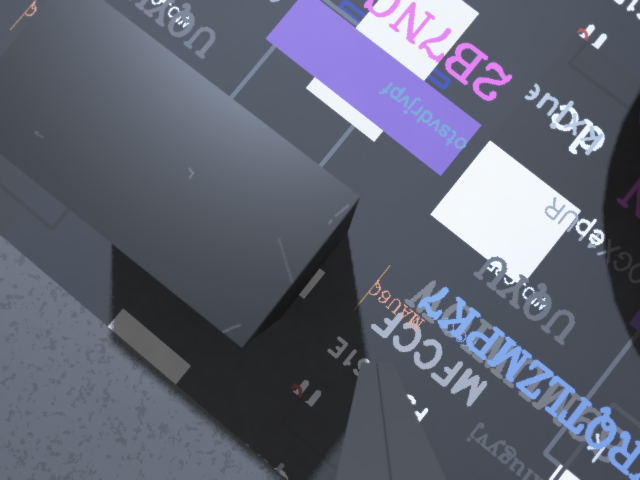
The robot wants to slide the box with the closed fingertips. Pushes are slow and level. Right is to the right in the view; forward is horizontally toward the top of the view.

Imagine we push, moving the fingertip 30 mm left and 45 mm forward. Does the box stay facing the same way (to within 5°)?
No.
